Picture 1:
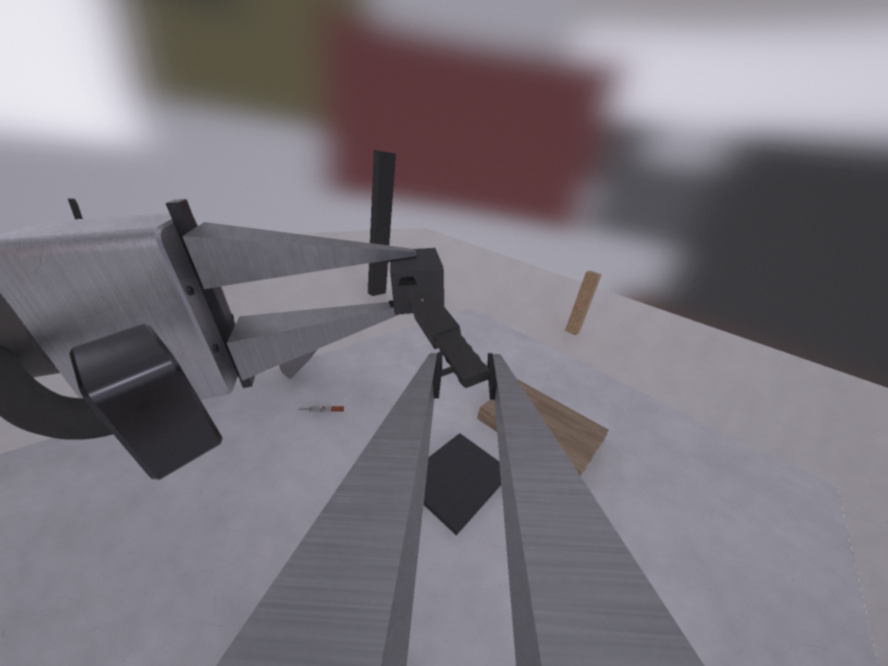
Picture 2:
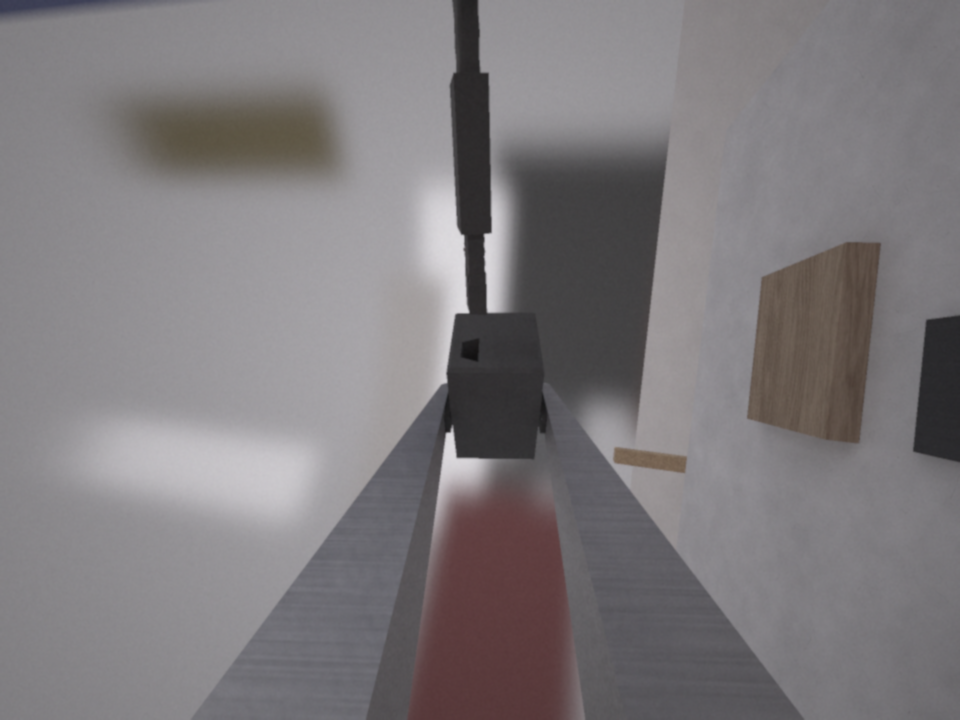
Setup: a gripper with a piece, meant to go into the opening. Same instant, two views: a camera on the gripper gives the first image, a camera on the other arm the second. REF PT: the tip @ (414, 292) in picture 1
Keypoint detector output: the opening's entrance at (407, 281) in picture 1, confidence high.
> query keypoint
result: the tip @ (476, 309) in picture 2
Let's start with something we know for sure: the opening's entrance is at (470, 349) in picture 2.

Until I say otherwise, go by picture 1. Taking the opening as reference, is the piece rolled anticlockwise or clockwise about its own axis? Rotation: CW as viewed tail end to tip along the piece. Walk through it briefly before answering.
Across its tip, its midline runs from (405, 295) to (423, 289)
Matched to the opening, that would run from (405, 293) to (423, 291)
So it's rolled about 10° anticlockwise
Final answer: anticlockwise

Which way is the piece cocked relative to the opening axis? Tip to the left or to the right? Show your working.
Tip at (414, 292)
50 mm back along its center line: (444, 333)
If it were straight, that would be at (421, 337)
The difference has a component of 23.1 px to the right
At about 2.3 px/mm, that's 23.1 / 2.3 = 10.0 mm
Its tail end leans asin(10.0 / 50) = 12° that way, so its tip points to the left
Final answer: left

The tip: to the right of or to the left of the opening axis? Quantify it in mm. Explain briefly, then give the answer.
Tip at (414, 292), opening at (407, 281)
Gap along the axis ≈ 12.3 mm
Pushed straight in, it lands at (413, 284)
Its miss has a component of 5.4 px to the right
Scale that way ≈ 1.7 px/mm
Offset = 5.4 / 1.7 = 3.2 mm
Final answer: 3.2 mm right

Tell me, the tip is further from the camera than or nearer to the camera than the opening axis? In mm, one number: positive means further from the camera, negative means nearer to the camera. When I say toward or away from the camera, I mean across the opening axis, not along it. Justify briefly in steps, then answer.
Picture 1: tip at (414, 292), opening at (407, 281)
Picture 2: tip at (476, 309), opening at (470, 349)
Let g be the gap along the axis, d the offset away from picture 1's camera, and s the offset to the right in picture 1
s ≈ 3.2 mm
In picture 1 it looks 6.6 mm out along the axis: 0.36 g + 0.93 d - 0.02 s = 6.6
In picture 2 it looks 11.6 mm out along the axis: 0.78 g - 0.02 d + 0.62 s = 11.6
Solving: g = 12.4 mm, d = 2.4 mm
Final answer: 2.4
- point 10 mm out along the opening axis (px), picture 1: (408, 287)
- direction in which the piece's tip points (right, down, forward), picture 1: [-0.33, -0.47, 0.82]
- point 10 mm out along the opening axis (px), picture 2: (468, 322)
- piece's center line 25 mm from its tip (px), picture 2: (472, 218)
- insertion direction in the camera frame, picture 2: [0.03, 0.76, 0.65]
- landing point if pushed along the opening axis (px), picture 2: (477, 342)
